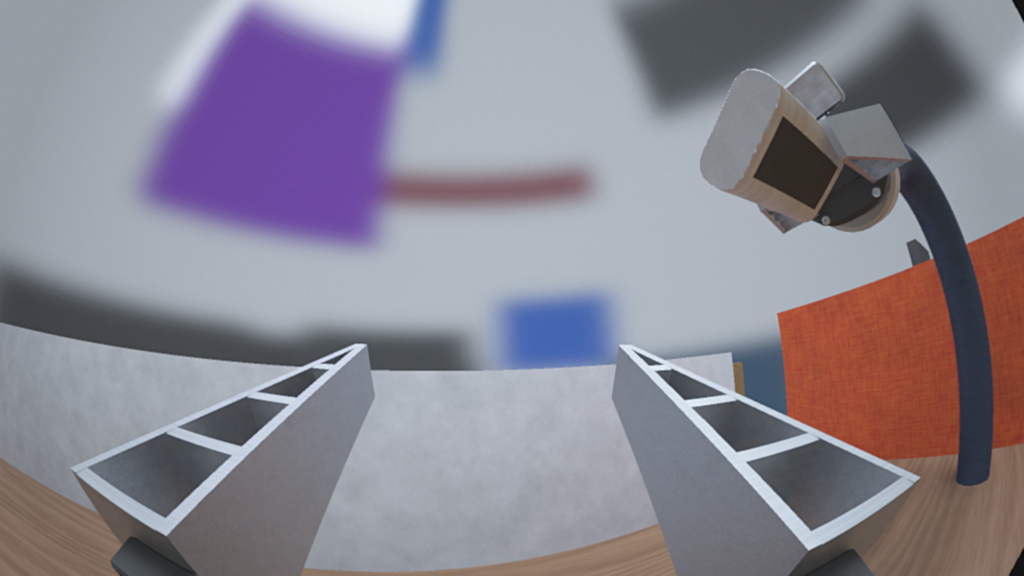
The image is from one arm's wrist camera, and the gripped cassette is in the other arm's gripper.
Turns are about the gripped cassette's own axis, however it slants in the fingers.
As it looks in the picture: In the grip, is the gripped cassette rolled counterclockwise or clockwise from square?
counterclockwise
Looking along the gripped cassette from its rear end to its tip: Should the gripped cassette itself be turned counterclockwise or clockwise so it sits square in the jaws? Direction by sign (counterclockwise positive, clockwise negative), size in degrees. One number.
30
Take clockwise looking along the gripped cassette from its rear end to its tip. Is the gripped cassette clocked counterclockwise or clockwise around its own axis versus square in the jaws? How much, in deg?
clockwise, 30°
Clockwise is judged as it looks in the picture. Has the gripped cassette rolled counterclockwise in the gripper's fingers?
yes
